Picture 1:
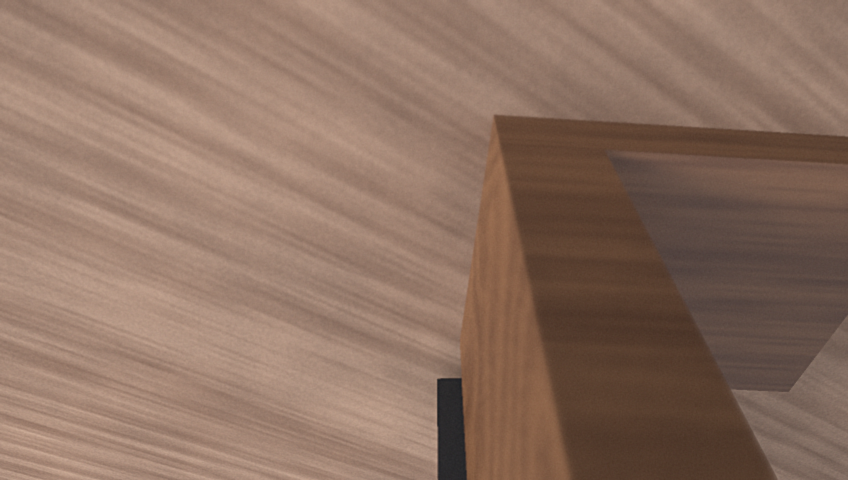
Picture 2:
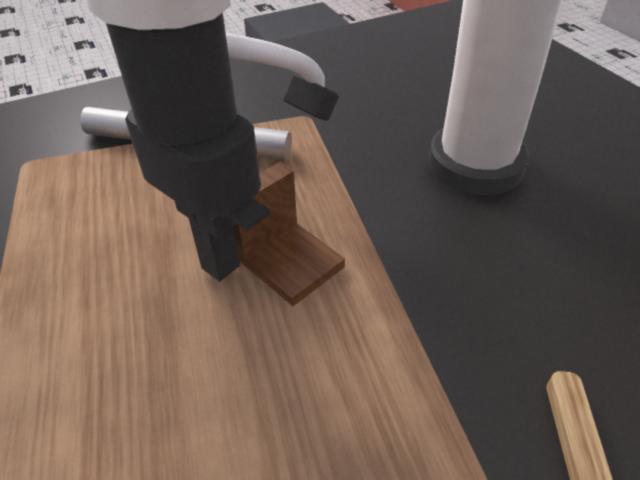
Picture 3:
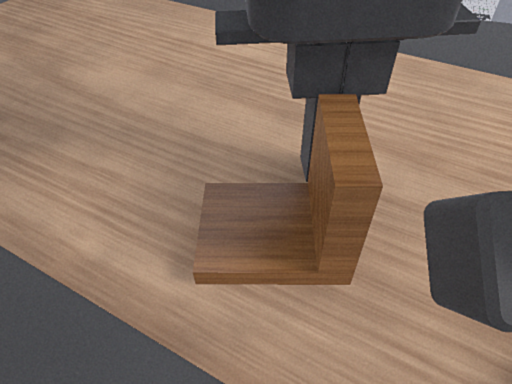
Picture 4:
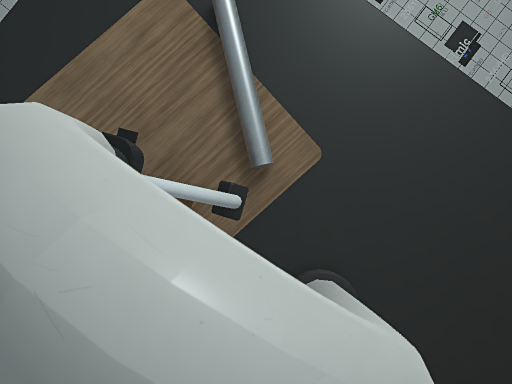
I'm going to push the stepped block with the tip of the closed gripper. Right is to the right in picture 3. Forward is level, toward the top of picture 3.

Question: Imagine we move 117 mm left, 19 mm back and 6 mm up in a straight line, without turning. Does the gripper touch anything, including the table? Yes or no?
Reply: Yes
